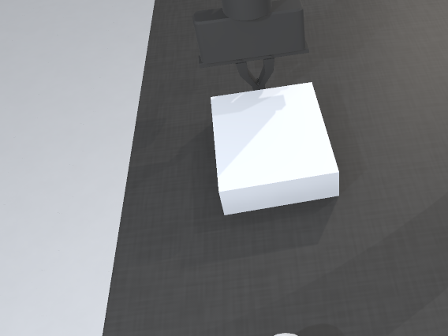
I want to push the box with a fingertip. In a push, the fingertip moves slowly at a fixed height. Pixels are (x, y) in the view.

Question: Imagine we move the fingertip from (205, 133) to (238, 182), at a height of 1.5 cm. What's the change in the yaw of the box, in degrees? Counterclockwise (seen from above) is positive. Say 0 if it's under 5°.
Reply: 13
